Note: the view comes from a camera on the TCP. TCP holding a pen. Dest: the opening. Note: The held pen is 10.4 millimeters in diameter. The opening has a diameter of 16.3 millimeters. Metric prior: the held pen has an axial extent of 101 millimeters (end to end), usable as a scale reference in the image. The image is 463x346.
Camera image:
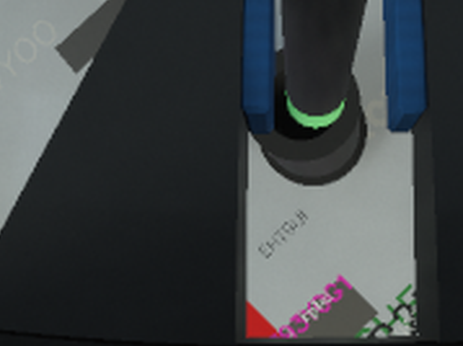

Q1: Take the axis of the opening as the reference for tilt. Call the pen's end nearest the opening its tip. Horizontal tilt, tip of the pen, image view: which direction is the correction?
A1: Right
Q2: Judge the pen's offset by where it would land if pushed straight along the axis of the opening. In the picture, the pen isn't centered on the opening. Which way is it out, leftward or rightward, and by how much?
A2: Rightward, 4 mm
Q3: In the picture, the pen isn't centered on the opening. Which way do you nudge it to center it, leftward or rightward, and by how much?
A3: Leftward, 4 mm
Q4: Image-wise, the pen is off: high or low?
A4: Low
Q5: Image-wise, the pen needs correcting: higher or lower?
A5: Higher
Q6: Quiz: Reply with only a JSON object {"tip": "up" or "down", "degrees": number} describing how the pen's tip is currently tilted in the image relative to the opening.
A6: {"tip": "down", "degrees": 4}
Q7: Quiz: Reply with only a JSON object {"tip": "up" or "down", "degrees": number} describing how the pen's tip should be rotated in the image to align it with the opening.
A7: {"tip": "up", "degrees": 4}
